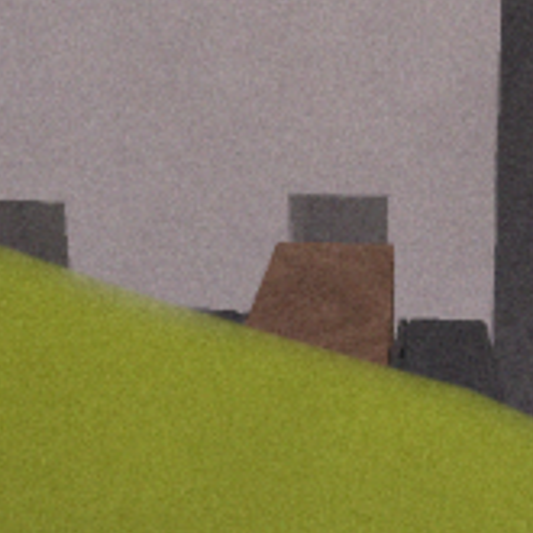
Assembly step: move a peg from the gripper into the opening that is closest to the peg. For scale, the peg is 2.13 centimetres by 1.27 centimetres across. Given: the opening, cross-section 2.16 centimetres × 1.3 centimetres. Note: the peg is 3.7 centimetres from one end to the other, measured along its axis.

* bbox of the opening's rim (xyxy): [290, 196, 388, 348]
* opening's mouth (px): (340, 274)
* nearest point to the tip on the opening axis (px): (324, 353)
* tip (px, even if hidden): (337, 331)
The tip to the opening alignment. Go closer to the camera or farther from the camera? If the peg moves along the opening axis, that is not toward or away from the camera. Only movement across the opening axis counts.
farther
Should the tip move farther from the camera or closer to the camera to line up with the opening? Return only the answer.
farther
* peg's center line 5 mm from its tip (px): (334, 348)
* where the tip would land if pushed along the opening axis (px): (351, 254)
